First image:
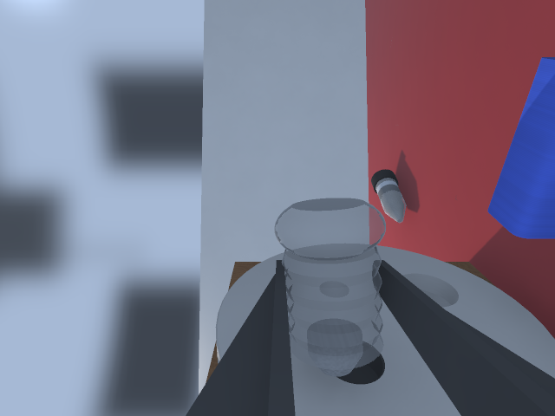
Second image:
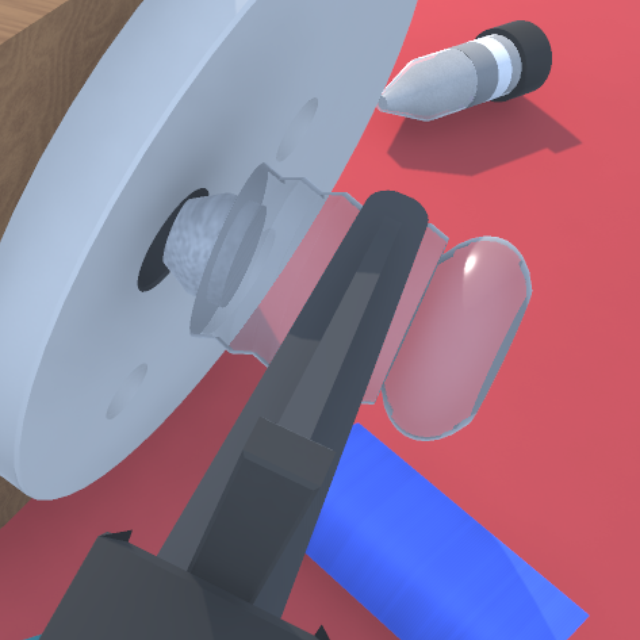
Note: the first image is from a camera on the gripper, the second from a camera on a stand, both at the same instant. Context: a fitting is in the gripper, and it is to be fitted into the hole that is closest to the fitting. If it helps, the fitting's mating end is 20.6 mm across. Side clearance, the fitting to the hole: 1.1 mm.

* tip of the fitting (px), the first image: [335, 365]
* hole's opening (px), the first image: [353, 359]
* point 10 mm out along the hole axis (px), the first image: [355, 339]
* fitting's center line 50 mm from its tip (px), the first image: [329, 239]
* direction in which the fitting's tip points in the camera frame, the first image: [0.08, 0.98, 0.17]
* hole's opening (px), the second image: [173, 240]
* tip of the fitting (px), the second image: [178, 231]
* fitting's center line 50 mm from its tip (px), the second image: [429, 329]
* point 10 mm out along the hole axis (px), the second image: [214, 266]
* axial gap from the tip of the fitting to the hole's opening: 2.6 mm
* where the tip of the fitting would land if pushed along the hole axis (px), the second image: [166, 224]
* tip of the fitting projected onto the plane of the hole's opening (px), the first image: [335, 370]
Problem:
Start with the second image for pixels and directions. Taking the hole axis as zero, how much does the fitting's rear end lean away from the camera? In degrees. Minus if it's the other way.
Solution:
4
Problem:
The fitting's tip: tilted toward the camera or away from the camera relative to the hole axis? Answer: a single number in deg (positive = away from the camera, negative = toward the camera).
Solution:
-4
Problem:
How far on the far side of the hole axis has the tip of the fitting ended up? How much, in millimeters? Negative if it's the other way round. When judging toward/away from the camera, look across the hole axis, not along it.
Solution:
-9.8
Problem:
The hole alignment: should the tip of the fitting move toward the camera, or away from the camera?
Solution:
away
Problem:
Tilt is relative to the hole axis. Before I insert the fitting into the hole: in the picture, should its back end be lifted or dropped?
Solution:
Dropped
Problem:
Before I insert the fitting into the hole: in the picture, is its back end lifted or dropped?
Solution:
Lifted
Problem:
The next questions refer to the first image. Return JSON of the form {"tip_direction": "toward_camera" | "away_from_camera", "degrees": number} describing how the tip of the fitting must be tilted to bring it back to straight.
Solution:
{"tip_direction": "away_from_camera", "degrees": 9}
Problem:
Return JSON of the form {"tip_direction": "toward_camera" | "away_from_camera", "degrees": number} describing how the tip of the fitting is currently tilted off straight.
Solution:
{"tip_direction": "toward_camera", "degrees": 9}
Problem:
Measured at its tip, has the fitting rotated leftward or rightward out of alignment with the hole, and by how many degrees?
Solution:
Rightward, 7°
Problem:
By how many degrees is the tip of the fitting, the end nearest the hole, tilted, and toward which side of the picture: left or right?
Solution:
7° to the right
